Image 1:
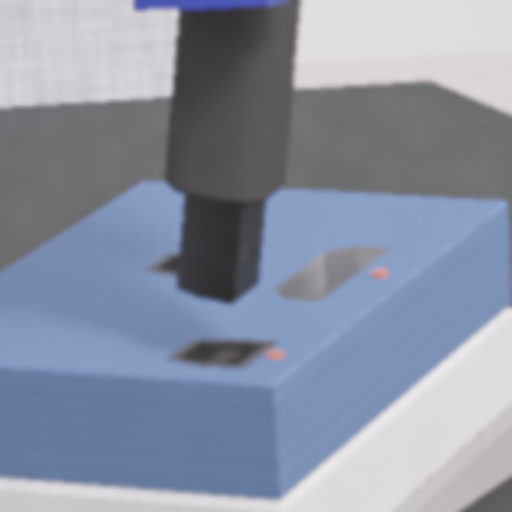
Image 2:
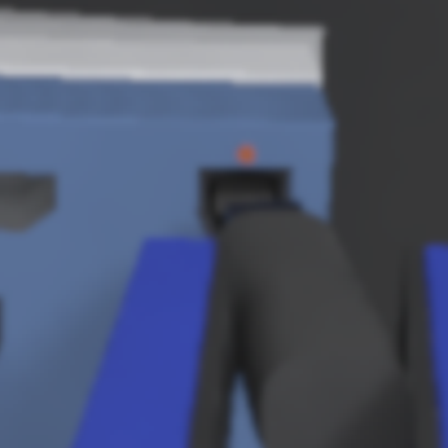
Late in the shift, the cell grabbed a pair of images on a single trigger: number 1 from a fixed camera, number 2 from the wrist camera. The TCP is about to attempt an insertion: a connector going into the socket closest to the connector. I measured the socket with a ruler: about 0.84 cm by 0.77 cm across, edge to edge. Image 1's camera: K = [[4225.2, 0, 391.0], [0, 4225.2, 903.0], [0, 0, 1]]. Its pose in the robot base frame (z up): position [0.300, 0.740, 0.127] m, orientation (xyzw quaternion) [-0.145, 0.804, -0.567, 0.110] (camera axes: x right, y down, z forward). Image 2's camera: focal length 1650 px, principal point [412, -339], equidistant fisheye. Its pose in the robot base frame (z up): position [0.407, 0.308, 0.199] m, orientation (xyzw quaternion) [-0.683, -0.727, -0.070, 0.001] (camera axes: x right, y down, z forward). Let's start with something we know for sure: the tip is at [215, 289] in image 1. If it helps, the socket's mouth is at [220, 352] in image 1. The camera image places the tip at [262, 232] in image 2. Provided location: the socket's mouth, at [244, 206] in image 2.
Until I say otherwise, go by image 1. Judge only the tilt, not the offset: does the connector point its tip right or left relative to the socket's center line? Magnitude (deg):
Left, 8°
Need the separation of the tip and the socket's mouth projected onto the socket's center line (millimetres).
7.7 mm
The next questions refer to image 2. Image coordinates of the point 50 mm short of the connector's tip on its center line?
[332, 407]
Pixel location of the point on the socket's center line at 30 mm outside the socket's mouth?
[273, 335]
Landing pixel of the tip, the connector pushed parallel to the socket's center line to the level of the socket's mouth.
[255, 202]
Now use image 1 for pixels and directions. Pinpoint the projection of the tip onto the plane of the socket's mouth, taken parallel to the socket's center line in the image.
[220, 356]
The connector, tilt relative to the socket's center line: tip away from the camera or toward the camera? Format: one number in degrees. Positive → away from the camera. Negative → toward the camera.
4
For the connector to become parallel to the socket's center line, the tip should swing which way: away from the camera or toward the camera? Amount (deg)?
Toward, 4°
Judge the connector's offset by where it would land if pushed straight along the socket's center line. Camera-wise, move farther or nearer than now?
Farther
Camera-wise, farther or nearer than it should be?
Nearer
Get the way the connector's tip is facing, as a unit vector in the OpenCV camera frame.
[-0.10, 0.88, 0.46]
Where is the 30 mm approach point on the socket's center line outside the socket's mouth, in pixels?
[203, 88]
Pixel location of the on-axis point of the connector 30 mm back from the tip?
[238, 25]
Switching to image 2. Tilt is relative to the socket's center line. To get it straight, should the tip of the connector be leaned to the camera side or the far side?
Lean it 9° to the camera side.
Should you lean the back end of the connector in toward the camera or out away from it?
away
